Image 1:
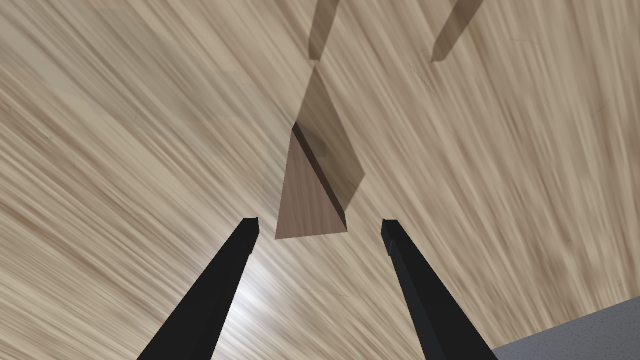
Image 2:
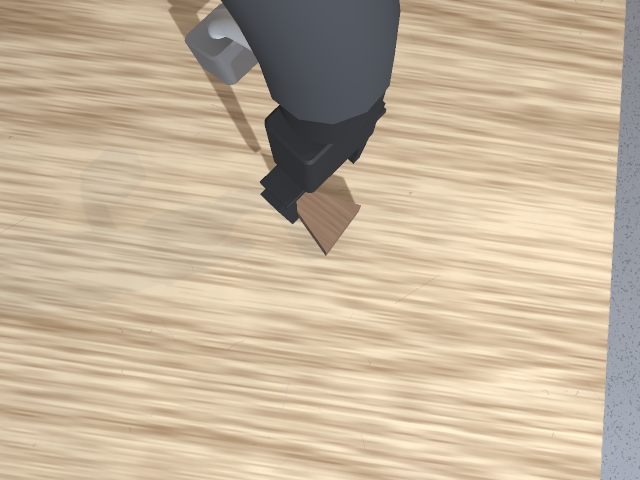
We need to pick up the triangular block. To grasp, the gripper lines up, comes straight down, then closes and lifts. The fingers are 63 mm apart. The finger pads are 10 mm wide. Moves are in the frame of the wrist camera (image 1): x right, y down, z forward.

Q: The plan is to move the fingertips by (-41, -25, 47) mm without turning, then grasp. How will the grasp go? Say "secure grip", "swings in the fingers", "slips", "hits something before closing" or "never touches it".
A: hits something before closing

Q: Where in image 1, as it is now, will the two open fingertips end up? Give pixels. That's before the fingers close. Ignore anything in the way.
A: (217, 177) and (307, 178)
